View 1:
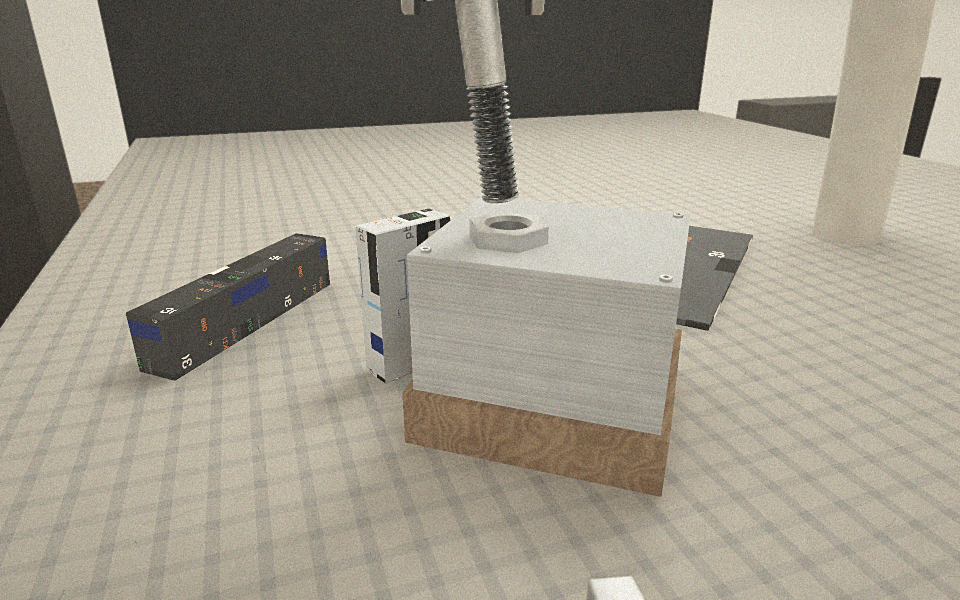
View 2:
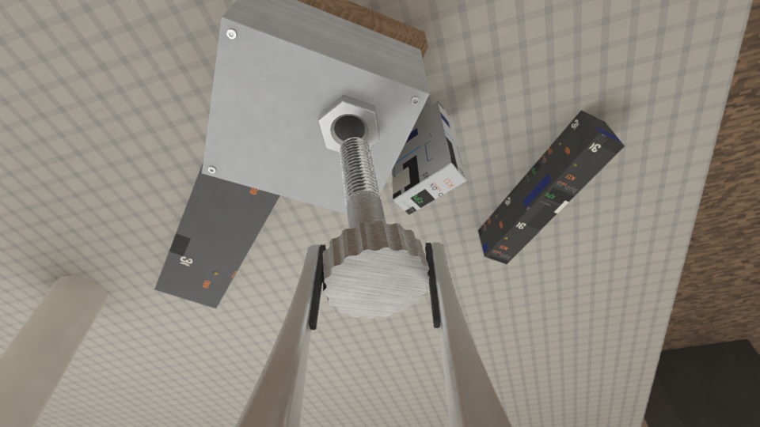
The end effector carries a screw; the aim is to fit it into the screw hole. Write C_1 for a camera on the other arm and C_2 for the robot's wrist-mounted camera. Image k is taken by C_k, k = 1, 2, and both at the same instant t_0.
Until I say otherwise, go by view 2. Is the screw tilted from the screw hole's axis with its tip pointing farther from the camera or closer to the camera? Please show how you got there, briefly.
If it were straight, the screw would be seen about 33° from end-on
It's seen about 32° from end-on
Its back end leans 33 - 32 = 1° closer to the camera, so its tip points farther from the camera
Final answer: farther
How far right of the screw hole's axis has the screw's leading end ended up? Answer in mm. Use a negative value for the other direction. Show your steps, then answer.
Tip at (354, 149), screw hole at (349, 131)
Gap along the axis ≈ 8.9 mm
Pushed straight in, it lands at (355, 140)
Its miss has a component of 6.8 px right
Scale that way ≈ 1.9 px/mm
Offset = 6.8 / 1.9 = 3.6 mm
Final answer: 3.6
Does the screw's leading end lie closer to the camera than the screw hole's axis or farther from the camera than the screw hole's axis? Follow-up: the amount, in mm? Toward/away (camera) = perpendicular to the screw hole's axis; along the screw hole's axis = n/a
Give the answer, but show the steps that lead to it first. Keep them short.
View 2: tip at (354, 149), screw hole at (349, 131)
View 1: tip at (500, 197), screw hole at (508, 222)
Let g be the gap along the axis, d the offset away from view 2's camera, and s the offset to the right in view 2
s ≈ 3.6 mm
In view 2 it looks 9.0 mm out along the axis: 0.51 g + 0.86 d - 0.01 s = 9.0
In view 1 it looks 10.1 mm out along the axis: 0.96 g + 0.3 d + 0.01 s = 10.1
Solving: g = 8.8 mm, d = 5.3 mm
Final answer: 5.3 mm farther
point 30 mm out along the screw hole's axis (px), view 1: (509, 149)
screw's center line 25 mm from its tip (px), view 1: (493, 137)
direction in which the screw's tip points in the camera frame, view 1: [0.13, 0.90, 0.42]
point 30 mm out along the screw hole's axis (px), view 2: (345, 164)
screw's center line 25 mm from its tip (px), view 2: (359, 177)
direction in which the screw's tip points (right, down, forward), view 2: [-0.14, -0.65, 0.75]
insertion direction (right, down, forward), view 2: [0.00, -0.66, 0.75]
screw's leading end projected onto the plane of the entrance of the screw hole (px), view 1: (500, 218)
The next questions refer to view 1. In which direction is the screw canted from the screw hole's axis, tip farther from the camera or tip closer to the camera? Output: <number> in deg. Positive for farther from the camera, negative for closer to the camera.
1
